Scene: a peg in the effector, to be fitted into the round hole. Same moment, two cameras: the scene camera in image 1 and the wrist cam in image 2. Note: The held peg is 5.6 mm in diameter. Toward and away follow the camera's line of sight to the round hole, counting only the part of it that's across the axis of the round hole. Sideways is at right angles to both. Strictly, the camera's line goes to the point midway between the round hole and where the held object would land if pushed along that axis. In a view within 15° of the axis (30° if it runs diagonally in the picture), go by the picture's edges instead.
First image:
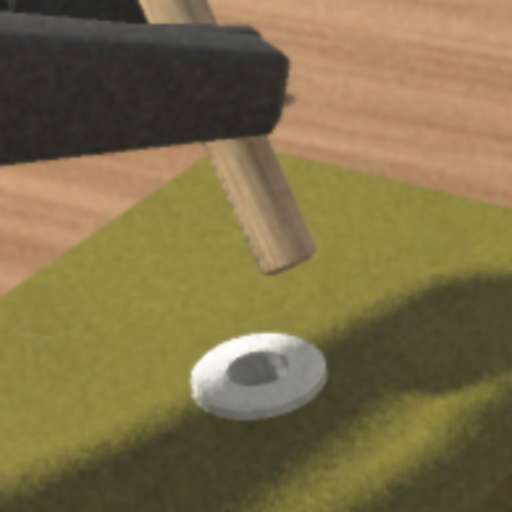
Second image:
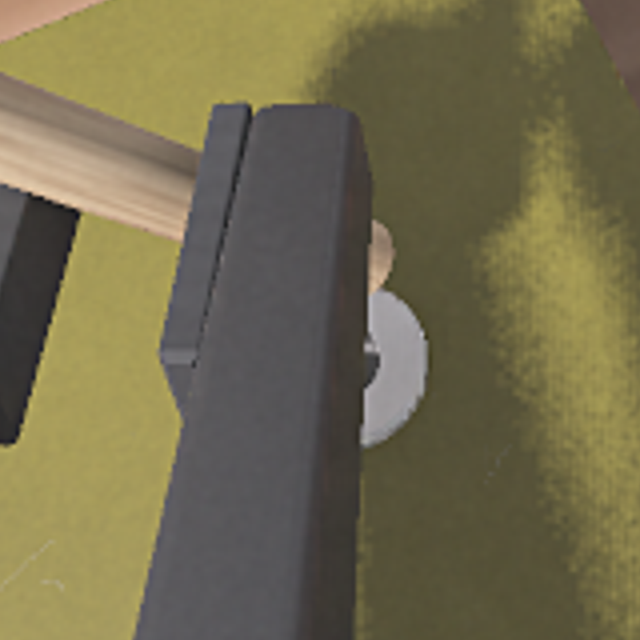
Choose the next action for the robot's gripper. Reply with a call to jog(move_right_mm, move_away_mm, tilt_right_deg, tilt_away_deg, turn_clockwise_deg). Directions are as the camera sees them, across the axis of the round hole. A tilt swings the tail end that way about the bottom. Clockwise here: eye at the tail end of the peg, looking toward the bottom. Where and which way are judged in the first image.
jog(-4.4, 2.1, 15, -24, 0)
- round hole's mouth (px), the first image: (257, 368)
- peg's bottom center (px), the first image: (290, 265)
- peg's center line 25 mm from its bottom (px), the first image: (178, 11)
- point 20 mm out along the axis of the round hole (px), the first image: (229, 181)
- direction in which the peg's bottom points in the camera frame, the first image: [0.39, 0.91, 0.10]
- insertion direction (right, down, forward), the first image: [0.08, 0.88, 0.46]
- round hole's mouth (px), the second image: (340, 361)
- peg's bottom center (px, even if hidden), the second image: (365, 261)
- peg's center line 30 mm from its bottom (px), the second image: (30, 138)
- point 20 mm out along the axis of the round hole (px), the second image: (282, 262)
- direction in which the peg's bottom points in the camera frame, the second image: [0.51, 0.34, 0.79]
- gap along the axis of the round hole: 11.6 mm
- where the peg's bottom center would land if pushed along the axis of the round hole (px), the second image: (392, 319)
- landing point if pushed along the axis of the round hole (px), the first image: (306, 372)
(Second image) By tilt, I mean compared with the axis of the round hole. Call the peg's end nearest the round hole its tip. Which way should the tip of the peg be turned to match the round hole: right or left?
Left
